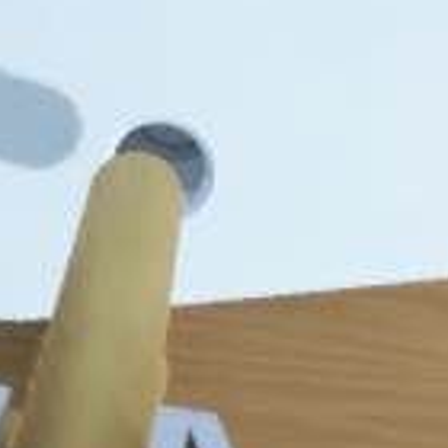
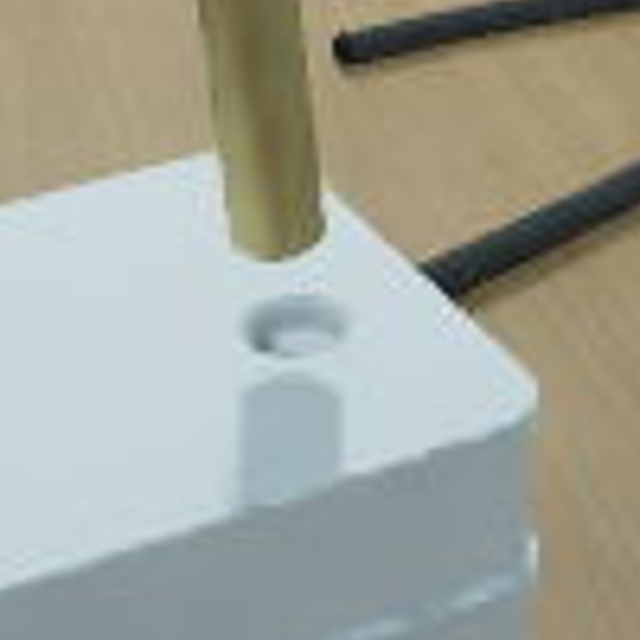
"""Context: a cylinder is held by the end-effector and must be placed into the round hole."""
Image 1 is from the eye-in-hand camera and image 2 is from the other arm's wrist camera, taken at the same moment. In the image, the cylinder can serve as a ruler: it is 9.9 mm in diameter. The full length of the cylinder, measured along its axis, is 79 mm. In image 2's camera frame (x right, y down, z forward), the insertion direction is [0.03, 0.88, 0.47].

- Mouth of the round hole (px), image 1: (158,171)
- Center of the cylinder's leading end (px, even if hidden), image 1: (137,194)
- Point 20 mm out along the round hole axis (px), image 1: (138,244)
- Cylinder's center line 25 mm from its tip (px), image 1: (118,285)
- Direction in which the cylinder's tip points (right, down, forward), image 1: [0.04, -0.45, 0.89]
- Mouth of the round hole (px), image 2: (296,325)
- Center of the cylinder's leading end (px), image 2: (279,243)
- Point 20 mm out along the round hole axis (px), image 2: (286,155)
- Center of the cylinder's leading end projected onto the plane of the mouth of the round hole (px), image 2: (285,333)
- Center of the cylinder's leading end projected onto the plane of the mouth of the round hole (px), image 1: (148,157)
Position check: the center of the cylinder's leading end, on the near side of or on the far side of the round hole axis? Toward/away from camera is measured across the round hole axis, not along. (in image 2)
Near side
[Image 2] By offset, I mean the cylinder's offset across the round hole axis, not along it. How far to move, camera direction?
1.5 mm away from the camera.
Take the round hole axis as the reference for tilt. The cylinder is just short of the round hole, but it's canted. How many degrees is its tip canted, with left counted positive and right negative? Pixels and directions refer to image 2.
-4°
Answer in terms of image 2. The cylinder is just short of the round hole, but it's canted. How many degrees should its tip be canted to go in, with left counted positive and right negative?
+4°
